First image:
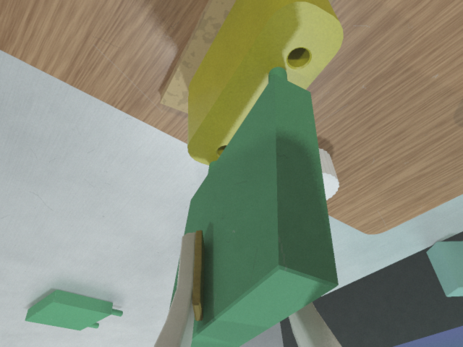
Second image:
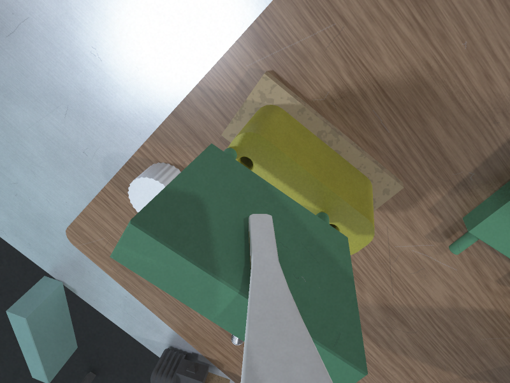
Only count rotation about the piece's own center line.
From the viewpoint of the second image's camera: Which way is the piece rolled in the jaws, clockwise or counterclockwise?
clockwise
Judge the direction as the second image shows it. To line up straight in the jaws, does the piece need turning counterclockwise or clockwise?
counterclockwise
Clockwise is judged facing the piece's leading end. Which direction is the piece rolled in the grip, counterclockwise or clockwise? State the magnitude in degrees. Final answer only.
counterclockwise, 29°
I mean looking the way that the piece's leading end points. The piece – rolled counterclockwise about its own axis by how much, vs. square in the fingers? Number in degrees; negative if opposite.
-29
